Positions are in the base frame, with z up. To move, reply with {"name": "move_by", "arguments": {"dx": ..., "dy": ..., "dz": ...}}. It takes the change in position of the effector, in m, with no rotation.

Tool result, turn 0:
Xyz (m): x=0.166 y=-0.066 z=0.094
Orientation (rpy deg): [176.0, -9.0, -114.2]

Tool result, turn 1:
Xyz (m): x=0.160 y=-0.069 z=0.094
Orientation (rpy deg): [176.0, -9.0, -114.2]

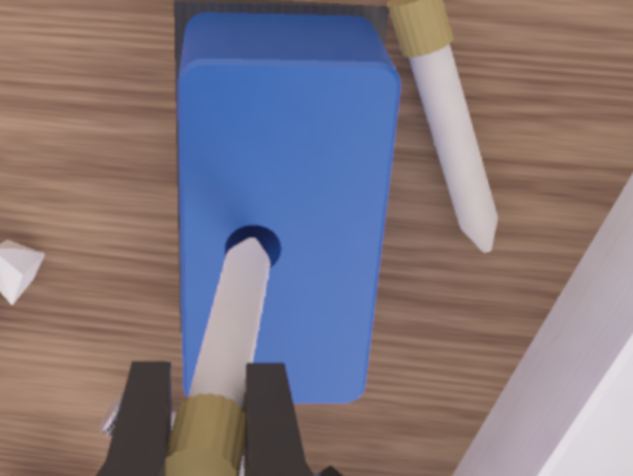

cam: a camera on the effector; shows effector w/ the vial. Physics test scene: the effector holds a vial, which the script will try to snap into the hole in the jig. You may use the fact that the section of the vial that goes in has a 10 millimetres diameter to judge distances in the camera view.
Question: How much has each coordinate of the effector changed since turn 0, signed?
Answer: x=-0.006 y=-0.003 z=0.000
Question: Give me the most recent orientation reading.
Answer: [176.0, -9.0, -114.2]
